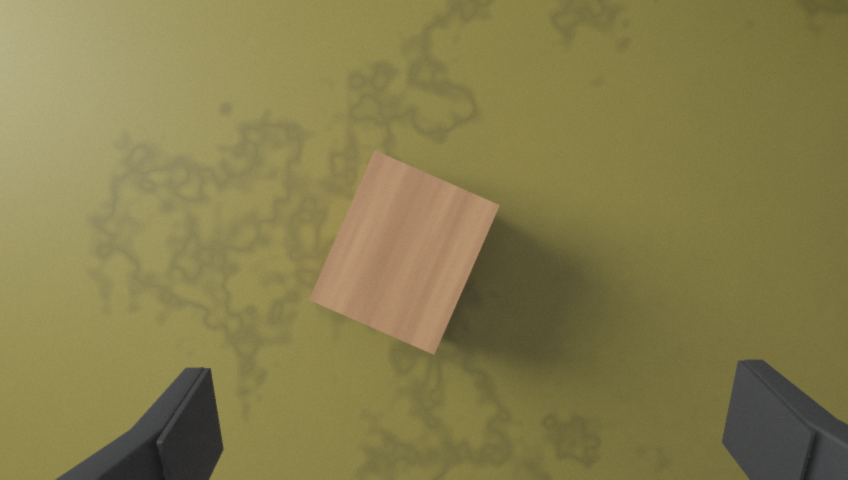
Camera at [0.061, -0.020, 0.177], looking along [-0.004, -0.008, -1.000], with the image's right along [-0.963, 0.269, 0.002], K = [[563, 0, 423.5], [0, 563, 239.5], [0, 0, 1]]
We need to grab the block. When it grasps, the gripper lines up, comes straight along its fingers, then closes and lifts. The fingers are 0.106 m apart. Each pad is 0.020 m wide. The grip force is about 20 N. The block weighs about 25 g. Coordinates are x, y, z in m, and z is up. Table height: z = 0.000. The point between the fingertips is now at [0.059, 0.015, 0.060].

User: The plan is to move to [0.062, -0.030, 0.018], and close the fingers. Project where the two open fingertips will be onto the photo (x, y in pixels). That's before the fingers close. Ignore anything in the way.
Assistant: [221, 214] and [595, 209]

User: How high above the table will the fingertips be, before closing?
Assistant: 0.018 m

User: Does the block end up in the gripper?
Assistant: Yes
